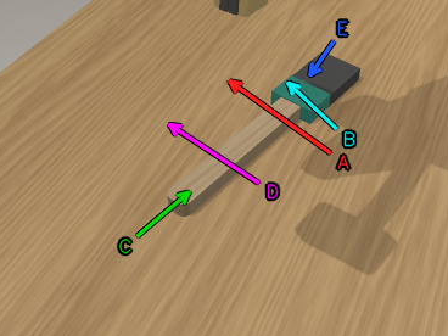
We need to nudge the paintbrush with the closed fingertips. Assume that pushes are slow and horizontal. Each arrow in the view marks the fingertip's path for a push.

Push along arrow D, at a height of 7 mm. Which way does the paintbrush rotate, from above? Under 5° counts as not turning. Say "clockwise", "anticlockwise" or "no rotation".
clockwise
